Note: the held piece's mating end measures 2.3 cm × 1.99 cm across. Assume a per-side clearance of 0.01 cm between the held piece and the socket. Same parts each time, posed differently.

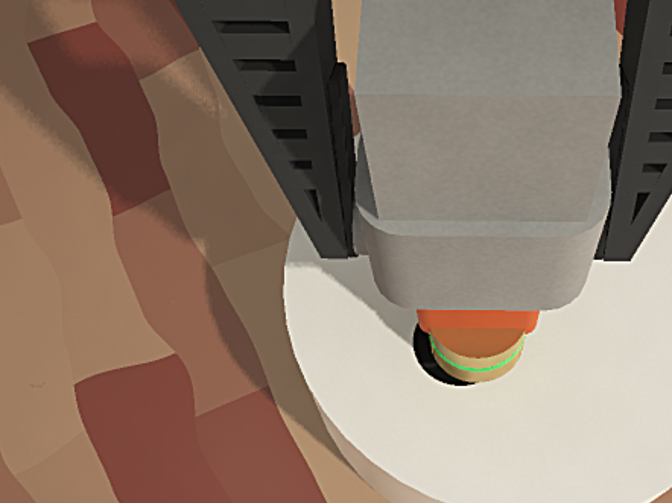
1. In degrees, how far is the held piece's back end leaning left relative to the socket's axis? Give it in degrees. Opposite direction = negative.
+3

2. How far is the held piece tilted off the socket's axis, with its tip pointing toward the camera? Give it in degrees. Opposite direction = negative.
0

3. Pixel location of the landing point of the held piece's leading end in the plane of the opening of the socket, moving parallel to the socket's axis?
[476, 341]

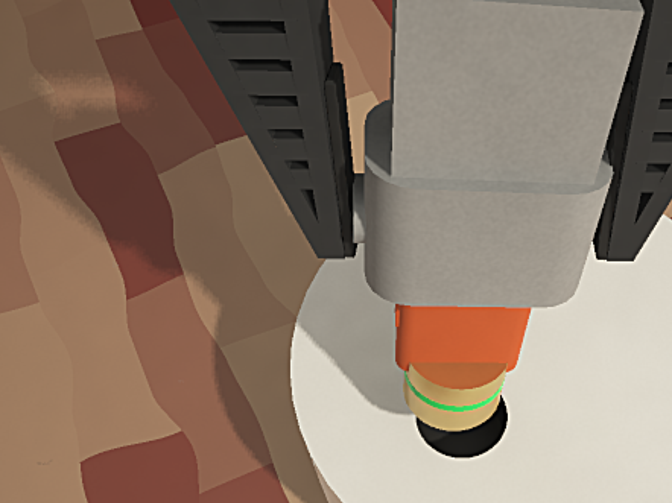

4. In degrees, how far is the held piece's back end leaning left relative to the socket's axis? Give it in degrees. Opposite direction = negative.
-3

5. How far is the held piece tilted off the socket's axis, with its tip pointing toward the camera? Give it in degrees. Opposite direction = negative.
+10

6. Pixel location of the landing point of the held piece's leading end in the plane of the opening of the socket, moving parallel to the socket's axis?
[450, 414]

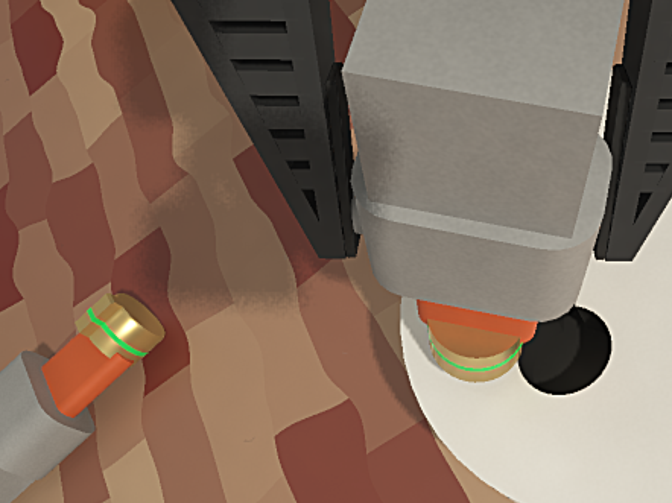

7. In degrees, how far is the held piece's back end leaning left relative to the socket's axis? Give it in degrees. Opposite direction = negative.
-22

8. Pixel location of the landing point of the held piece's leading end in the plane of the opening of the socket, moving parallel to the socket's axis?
[482, 347]

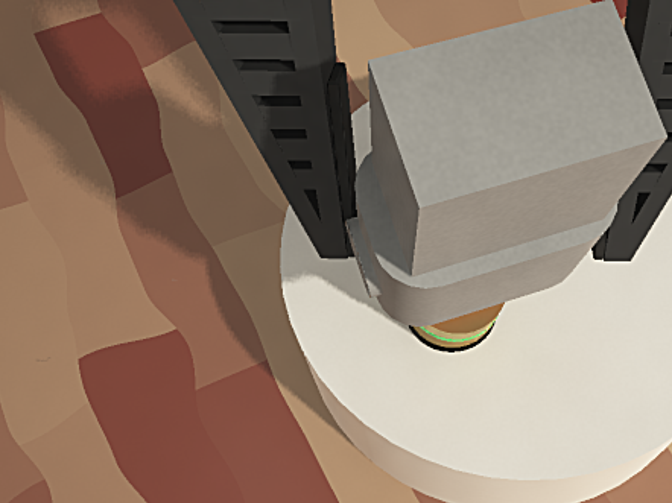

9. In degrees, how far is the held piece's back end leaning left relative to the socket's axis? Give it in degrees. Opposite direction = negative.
-4

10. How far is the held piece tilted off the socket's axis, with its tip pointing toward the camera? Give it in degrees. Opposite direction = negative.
-12

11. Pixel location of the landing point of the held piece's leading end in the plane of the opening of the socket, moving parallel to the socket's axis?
[451, 310]

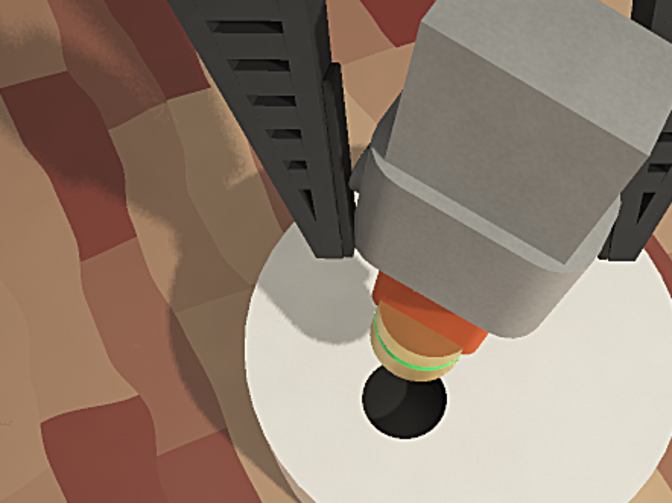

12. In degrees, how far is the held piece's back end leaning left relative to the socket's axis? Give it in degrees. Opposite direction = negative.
-8

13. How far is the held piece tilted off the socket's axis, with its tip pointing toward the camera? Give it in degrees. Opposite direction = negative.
+1

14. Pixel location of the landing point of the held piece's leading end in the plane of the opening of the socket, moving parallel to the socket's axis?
[410, 377]

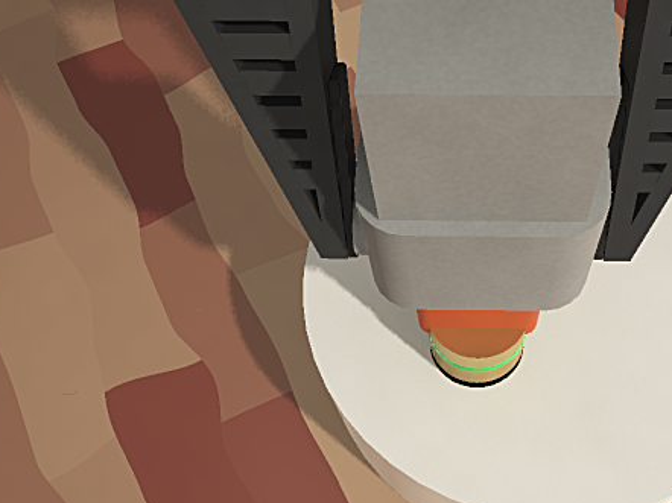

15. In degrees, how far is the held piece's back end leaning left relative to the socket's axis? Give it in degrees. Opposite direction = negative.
0

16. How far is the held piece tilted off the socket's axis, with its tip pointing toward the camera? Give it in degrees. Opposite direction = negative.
0

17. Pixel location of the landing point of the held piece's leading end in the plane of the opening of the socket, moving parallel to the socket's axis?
[476, 343]

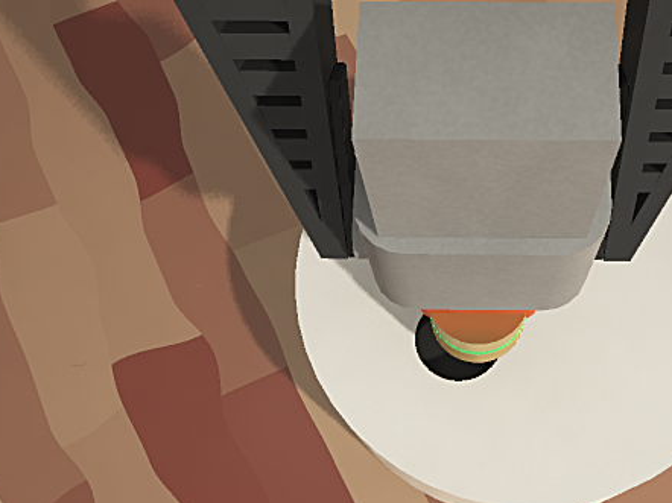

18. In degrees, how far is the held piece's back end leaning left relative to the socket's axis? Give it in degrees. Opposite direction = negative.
0

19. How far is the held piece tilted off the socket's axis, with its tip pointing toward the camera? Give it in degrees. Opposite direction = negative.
0

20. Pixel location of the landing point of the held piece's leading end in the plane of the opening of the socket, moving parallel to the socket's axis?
[477, 333]

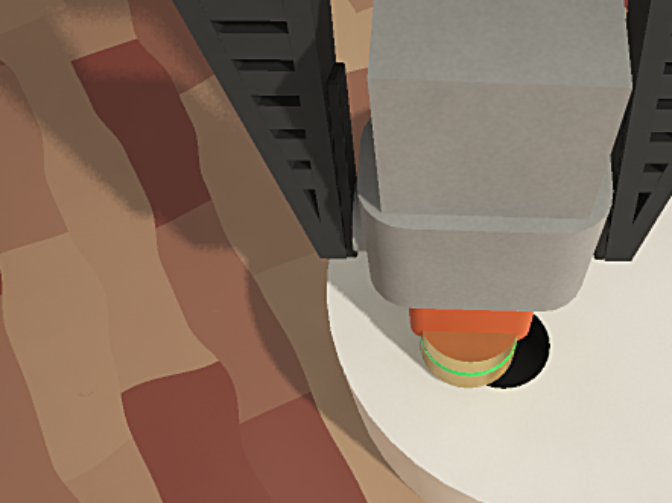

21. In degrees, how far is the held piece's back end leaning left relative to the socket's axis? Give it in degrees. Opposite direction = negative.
-2

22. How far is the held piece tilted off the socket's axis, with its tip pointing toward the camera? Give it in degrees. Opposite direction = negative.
+2

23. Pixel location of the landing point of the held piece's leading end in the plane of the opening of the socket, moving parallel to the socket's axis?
[467, 347]
